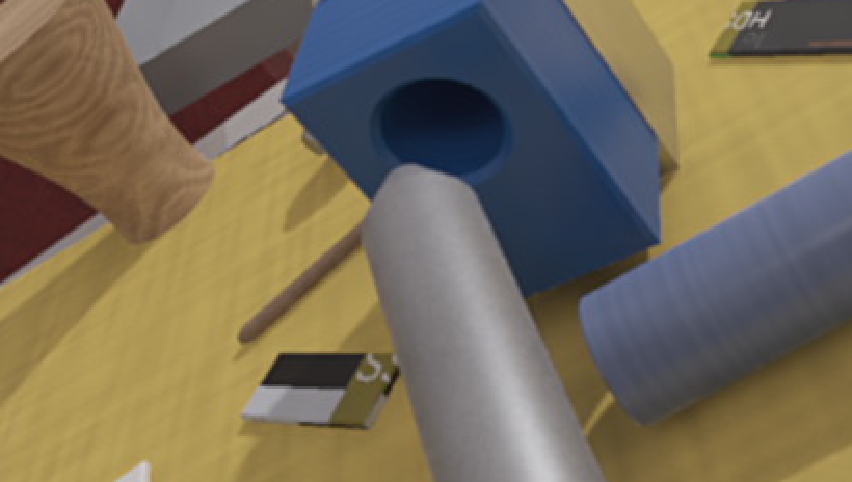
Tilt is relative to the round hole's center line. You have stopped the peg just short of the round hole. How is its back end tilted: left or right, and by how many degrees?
Right, 18.9°
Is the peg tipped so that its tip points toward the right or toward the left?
Its tip points toward the left.
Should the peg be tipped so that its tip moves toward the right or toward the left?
Its tip should move toward the right.
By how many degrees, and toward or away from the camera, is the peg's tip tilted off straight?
9.6 degrees, away from the camera.
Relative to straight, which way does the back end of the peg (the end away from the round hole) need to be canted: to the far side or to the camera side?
Far side
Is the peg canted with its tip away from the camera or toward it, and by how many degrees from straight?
Tip away from the camera, 9.6°
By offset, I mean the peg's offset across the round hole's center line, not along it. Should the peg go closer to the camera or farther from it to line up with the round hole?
Farther
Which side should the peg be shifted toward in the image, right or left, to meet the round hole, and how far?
Right, 3.7 mm
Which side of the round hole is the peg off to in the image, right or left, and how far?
Left, 3.7 mm
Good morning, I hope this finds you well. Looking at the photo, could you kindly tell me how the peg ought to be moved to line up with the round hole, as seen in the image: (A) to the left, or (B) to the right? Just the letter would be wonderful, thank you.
B
